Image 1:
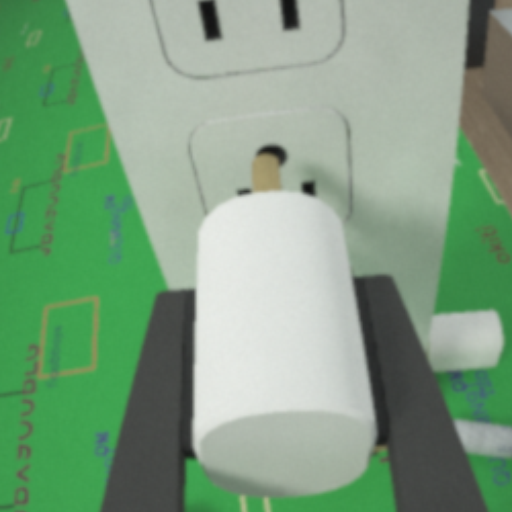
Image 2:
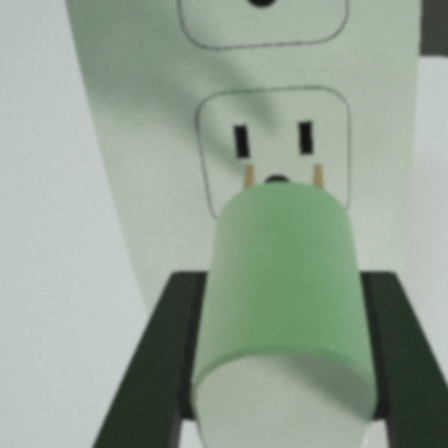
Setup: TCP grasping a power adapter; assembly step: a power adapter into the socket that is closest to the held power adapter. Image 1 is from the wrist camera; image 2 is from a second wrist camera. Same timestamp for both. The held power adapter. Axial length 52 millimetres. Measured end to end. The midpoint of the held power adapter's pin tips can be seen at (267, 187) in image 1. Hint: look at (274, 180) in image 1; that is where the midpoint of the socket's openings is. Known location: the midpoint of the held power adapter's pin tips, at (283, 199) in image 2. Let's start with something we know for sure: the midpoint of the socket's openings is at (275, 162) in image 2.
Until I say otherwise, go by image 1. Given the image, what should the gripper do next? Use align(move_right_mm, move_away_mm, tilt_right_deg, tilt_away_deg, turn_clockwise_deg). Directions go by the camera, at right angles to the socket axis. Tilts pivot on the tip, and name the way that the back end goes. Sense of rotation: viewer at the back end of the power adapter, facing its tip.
align(1.6, 4.5, 0, 0, -4)
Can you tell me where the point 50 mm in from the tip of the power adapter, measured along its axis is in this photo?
(285, 444)
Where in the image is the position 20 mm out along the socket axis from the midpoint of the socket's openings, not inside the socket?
(281, 255)
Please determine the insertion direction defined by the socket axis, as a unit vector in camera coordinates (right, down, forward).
[-0.04, -0.77, 0.63]
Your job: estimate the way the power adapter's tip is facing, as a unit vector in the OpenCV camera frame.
[-0.04, -0.77, 0.63]
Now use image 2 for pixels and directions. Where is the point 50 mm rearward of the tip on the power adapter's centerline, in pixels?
(283, 411)
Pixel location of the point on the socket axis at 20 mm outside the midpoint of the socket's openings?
(274, 218)
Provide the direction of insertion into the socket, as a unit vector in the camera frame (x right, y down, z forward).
[0.00, -0.66, 0.75]
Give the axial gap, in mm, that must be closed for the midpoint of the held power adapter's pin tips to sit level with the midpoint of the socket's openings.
7.1 mm
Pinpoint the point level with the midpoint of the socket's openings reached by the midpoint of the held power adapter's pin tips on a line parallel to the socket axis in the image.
(283, 181)
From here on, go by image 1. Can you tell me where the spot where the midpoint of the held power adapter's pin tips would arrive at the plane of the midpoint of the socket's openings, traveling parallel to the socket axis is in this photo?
(265, 163)
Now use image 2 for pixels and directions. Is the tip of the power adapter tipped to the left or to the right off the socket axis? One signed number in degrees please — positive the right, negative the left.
0
